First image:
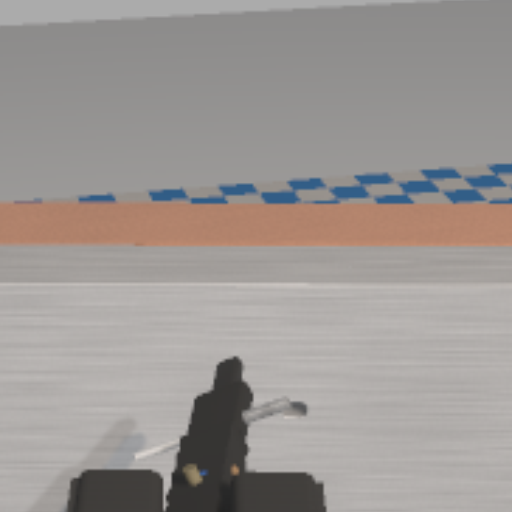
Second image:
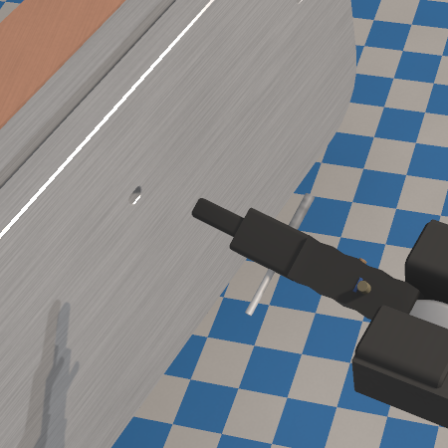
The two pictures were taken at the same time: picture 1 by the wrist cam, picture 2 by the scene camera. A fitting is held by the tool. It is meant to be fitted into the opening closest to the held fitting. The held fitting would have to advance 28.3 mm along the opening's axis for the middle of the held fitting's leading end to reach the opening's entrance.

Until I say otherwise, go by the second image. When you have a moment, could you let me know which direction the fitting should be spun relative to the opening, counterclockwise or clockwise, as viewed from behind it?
Clockwise
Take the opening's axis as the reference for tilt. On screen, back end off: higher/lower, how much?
Lower, 5°
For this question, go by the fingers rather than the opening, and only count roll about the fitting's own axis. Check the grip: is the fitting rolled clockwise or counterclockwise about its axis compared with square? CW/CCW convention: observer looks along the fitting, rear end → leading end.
counterclockwise
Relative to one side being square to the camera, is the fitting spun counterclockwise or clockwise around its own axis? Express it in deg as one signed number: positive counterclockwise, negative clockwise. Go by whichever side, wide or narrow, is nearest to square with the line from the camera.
-4
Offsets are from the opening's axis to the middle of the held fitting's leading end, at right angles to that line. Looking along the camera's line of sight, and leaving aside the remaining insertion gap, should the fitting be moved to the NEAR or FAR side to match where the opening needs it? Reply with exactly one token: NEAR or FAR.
FAR
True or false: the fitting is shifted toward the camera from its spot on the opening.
True
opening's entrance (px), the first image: [294, 410]
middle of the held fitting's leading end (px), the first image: [230, 365]
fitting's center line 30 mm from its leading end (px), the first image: [209, 468]
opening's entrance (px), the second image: [135, 195]
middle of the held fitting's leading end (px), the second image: [197, 207]
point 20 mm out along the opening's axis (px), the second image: [213, 226]
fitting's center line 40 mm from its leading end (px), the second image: [383, 298]
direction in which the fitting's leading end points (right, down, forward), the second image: [-0.86, -0.41, 0.31]
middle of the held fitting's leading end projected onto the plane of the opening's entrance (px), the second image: [75, 160]
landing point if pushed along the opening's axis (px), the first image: [234, 292]
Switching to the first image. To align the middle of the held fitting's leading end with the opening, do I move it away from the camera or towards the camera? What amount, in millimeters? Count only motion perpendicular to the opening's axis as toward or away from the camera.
away, 22.0 mm
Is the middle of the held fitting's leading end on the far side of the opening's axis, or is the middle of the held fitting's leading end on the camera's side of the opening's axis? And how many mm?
camera's side, 22.0 mm
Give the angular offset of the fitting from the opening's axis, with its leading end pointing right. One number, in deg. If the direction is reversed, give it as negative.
4
